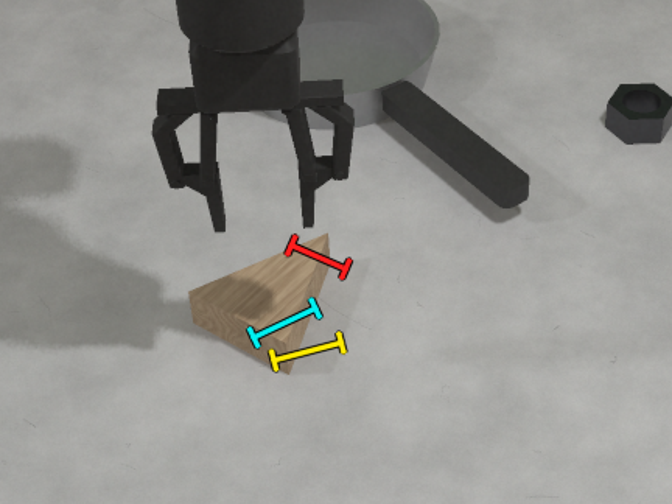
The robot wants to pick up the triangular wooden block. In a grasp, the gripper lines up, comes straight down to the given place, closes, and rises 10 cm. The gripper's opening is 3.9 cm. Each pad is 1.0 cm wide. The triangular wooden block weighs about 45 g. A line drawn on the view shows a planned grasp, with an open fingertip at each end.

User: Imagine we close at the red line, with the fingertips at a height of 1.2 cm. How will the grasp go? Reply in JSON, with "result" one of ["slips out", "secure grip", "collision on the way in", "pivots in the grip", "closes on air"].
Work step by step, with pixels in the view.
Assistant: Open fingertips: [291, 245] and [345, 269]
Way in: clear.
The fingers overlap it by 1.3 cm from their tips.
Width at the pads: 1.1 cm
Once gripped, the pads press on it about 25° from head-on.
Weight: about 45 g
Center of mass: [269, 303], 4.7 cm horizontally from the middle of where it's gripped
The pads can hold that.
Answer: {"result": "secure grip"}
